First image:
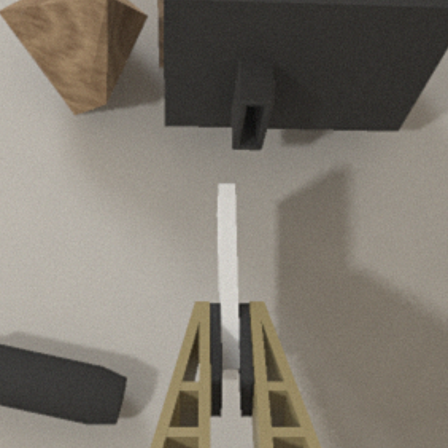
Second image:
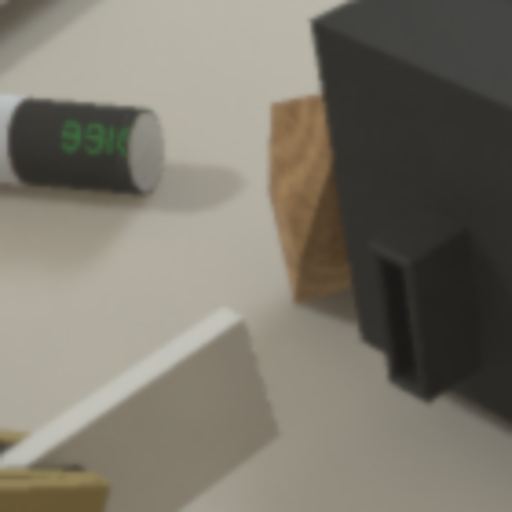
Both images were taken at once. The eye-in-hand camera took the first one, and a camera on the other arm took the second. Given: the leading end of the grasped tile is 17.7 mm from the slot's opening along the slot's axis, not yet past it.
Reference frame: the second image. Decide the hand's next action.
Swing the grasped tile's rear end 3° toward the top of the picture, pivoting on its tip. Turn it 3° clockwise, as seen from its rear end. Move the grasped tile 4.7 mm toward the bottom of the picture and 4.0 mm toward the viewer. Then slide it straight in.
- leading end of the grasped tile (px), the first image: (225, 198)
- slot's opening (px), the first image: (251, 128)
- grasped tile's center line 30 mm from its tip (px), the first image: (228, 331)
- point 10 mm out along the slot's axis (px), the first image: (252, 168)
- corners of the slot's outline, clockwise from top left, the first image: (247, 106), (265, 107), (255, 147), (239, 147)
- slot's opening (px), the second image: (398, 326)
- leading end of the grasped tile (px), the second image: (253, 372)
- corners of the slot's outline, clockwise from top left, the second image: (377, 258), (401, 270), (417, 391), (395, 378)
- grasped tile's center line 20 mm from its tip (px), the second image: (118, 468)
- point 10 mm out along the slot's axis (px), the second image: (338, 365)
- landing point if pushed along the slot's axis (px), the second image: (362, 303)
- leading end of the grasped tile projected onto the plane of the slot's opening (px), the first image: (225, 126)
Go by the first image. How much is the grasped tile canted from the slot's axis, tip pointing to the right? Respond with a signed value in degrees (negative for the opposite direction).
-1
